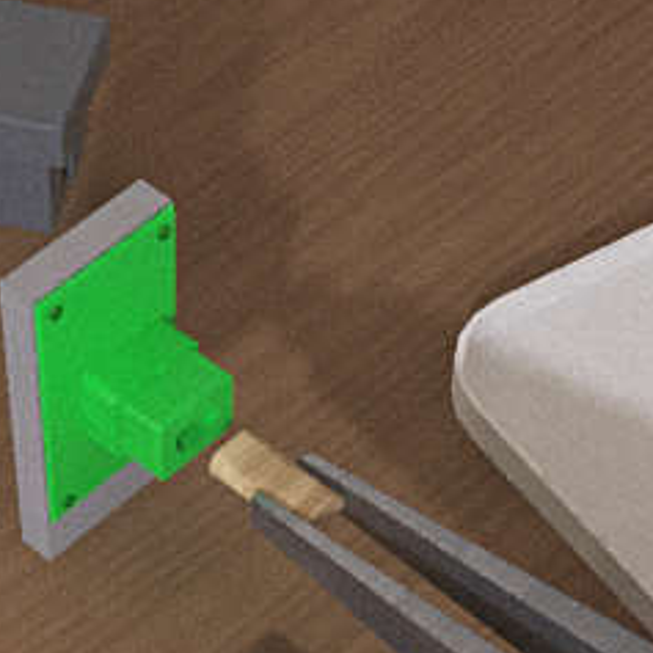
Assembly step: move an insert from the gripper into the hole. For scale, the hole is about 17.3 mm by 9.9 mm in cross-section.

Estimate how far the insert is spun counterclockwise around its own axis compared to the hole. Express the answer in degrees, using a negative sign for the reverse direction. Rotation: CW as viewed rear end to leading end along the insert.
0
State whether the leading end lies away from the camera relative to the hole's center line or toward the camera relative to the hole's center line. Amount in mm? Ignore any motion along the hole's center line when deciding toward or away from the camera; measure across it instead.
away, 0.1 mm
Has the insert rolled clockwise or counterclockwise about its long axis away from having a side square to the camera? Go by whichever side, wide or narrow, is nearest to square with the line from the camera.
clockwise
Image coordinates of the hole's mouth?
(197, 428)
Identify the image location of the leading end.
(229, 451)
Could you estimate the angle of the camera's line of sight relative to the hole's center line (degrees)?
63°
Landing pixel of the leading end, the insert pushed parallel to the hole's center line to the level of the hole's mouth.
(197, 428)
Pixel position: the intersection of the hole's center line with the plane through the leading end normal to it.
(229, 451)
